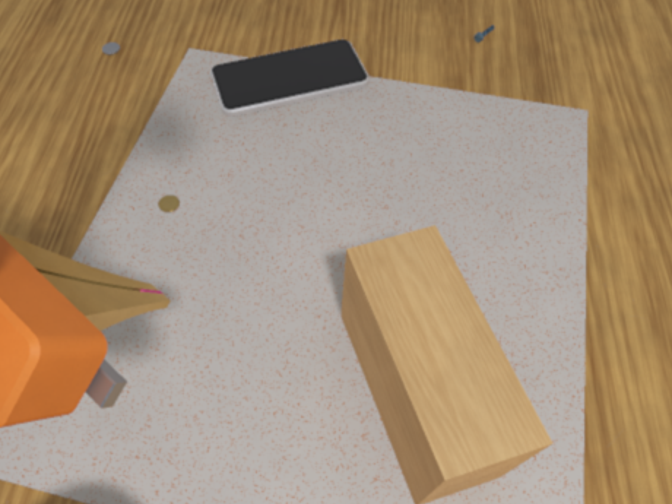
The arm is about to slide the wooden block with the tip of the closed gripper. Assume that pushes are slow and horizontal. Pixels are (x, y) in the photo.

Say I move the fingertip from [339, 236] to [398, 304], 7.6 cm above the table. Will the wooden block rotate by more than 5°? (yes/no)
no
